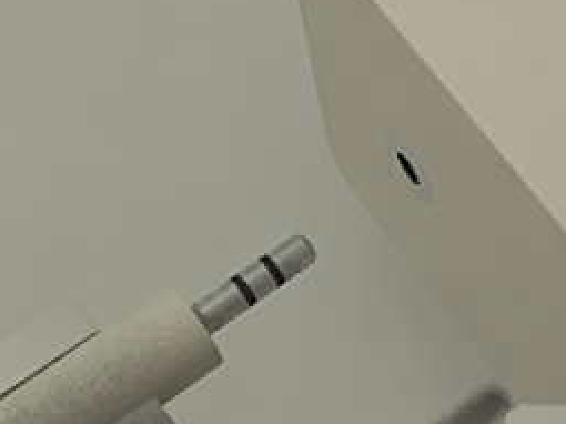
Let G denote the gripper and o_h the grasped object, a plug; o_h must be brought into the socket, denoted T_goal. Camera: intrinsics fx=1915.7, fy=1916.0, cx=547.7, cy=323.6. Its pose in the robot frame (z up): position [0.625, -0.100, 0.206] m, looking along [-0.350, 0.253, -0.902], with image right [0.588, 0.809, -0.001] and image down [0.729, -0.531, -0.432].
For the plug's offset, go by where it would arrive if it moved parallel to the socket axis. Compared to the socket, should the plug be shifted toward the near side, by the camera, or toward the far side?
Toward the near side, 3 mm.
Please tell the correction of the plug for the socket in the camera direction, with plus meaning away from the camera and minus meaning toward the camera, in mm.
-3 mm
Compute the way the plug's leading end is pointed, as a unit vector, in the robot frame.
[-0.06, 1.00, 0.00]
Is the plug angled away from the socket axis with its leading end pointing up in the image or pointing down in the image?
Up
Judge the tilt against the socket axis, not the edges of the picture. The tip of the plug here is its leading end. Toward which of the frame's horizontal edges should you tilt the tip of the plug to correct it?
Toward the bottom edge
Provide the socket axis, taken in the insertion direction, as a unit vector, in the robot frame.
[0.00, 1.00, 0.00]
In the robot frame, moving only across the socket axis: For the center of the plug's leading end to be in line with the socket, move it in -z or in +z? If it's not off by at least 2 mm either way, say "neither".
+z
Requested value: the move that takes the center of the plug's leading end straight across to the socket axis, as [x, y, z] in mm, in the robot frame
[0.1, 0.0, 2.9]
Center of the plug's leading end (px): (309,245)
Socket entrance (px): (408,168)
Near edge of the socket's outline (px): (412,166)
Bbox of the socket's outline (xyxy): [397, 152, 419, 185]
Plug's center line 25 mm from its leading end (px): (102,389)
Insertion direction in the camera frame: [0.81, -0.53, 0.25]
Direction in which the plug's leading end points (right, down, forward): [0.77, -0.57, 0.27]
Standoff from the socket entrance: 12 mm
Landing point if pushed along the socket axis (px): (410,182)
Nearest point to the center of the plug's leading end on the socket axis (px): (306,231)
